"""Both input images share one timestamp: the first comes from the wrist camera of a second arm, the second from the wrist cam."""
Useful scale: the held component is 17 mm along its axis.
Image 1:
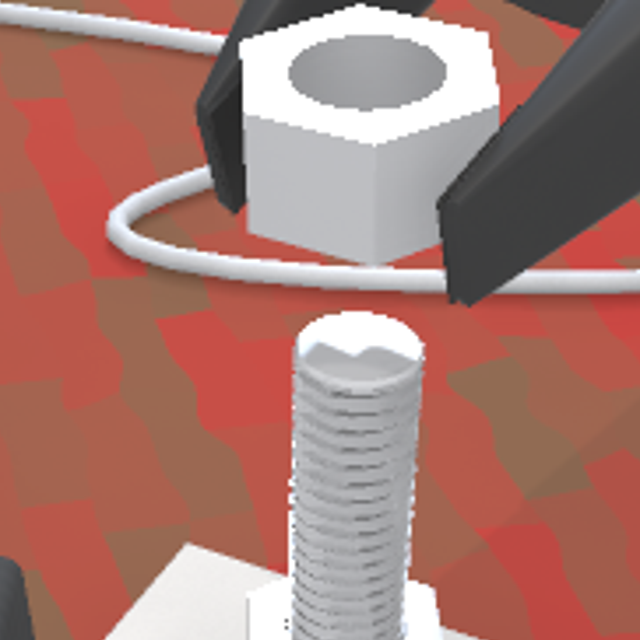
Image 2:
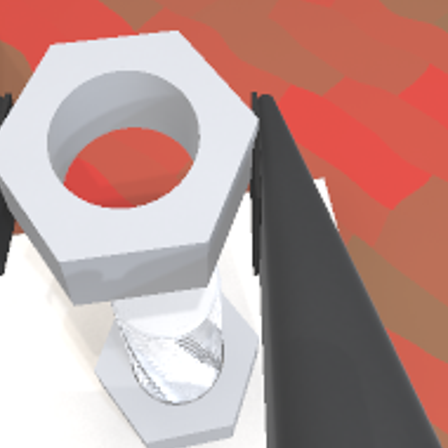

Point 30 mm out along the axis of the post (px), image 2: (152, 216)
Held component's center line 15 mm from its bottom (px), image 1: (367, 86)

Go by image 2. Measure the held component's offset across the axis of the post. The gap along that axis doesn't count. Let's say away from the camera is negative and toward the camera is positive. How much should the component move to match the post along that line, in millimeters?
+5.7 mm

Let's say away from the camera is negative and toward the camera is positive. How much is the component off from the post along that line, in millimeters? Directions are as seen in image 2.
-5.7 mm
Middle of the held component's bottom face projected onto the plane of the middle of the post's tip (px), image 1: (358, 369)

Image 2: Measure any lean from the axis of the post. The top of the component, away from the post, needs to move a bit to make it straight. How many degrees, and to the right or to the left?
2° to the left

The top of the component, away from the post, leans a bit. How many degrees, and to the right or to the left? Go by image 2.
2° to the right
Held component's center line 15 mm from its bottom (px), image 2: (124, 142)
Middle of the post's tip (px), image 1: (359, 346)
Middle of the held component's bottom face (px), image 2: (131, 189)
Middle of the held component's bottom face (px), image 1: (367, 193)
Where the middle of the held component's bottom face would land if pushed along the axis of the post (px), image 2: (144, 249)

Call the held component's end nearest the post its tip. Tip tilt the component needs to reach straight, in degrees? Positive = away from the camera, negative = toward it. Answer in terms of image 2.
+2°

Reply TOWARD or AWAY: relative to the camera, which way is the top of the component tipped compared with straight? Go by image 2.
AWAY
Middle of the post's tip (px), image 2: (163, 278)
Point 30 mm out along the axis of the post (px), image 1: (368, 154)
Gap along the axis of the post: 27.7 mm
